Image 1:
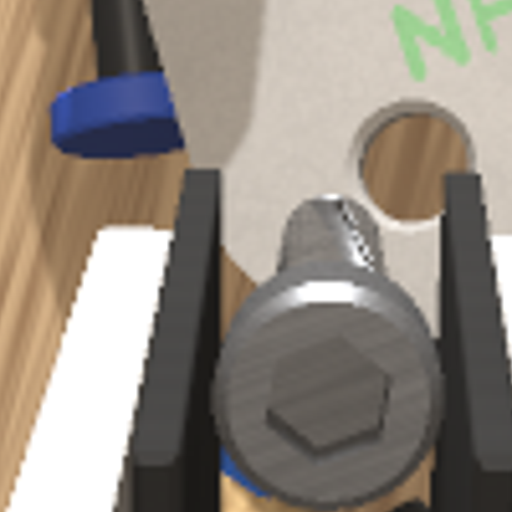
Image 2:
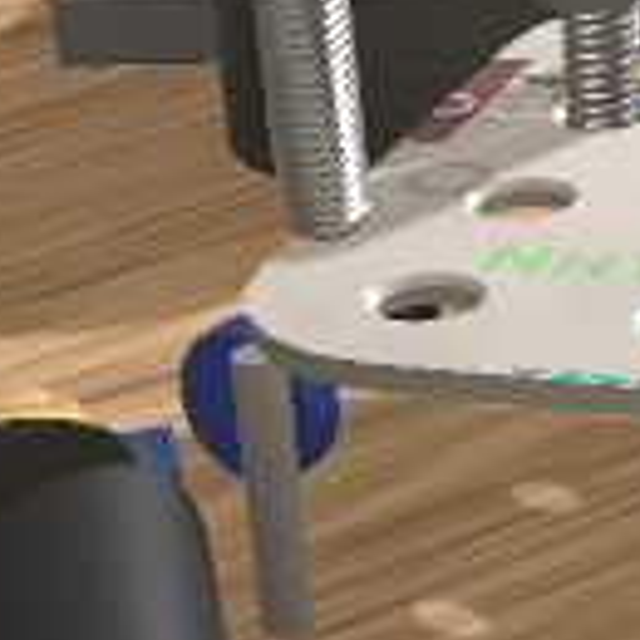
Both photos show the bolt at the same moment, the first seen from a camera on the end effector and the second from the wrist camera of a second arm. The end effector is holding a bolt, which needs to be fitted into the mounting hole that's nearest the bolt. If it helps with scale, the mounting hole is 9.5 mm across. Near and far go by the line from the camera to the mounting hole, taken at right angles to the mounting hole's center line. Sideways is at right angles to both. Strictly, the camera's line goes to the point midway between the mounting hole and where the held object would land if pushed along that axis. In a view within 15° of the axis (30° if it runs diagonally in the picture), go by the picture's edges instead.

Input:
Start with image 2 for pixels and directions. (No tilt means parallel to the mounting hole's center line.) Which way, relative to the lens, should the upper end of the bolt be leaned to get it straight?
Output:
Away from the lens

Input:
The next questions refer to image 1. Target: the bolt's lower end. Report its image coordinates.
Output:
[331, 242]

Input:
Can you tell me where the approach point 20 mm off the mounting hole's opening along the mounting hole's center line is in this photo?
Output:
[348, 123]

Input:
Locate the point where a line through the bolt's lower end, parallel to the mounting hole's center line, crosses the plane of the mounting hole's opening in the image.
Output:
[363, 257]

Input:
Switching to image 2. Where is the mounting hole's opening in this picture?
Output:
[425, 296]

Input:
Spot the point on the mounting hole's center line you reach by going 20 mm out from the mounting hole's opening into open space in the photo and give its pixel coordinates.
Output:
[407, 85]

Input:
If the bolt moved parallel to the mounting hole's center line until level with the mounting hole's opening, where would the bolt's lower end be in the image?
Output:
[336, 317]

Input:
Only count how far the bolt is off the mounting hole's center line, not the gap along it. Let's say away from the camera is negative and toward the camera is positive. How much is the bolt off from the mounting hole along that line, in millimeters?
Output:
+2.8 mm

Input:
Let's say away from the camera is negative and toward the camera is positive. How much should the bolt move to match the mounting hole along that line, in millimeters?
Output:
-2.8 mm

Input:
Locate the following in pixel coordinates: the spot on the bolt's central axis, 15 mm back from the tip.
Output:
[311, 82]

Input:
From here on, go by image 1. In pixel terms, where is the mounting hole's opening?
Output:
[410, 165]

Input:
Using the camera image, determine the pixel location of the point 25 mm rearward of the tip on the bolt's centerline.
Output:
[330, 305]

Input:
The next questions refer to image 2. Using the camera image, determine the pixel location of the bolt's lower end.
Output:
[326, 212]

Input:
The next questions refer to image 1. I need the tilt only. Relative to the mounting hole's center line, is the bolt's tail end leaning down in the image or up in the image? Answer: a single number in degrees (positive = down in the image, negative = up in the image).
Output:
+7

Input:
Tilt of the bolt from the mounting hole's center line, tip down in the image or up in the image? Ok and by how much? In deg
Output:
7 degrees up
